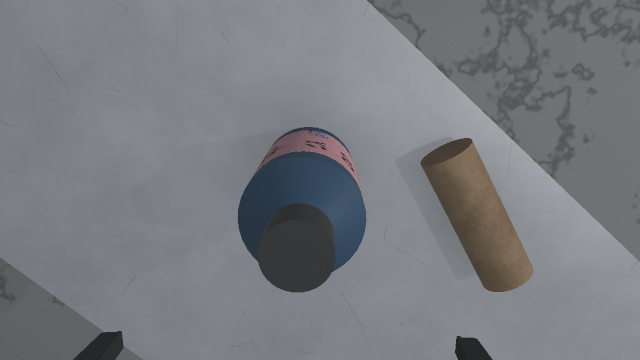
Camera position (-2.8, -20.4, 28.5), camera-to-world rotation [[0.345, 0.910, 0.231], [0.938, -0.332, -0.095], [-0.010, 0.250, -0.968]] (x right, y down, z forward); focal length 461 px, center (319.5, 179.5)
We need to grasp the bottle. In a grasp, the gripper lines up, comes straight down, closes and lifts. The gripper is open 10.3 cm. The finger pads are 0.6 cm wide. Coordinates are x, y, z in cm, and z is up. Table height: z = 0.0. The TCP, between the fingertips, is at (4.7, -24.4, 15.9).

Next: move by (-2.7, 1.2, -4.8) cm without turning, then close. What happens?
It slips out as the fingers close.
